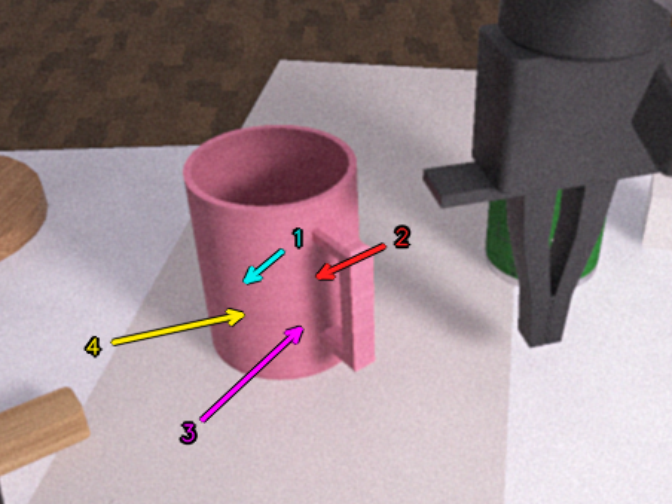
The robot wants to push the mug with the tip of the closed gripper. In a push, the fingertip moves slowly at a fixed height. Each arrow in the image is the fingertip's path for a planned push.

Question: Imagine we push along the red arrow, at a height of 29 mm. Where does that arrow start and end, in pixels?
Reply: From [383, 246] to [319, 276]

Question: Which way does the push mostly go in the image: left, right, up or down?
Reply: left

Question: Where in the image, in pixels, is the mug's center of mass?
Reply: [287, 269]

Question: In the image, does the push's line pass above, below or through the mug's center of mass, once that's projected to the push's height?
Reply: Through it

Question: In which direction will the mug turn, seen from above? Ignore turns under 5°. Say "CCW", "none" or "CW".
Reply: none
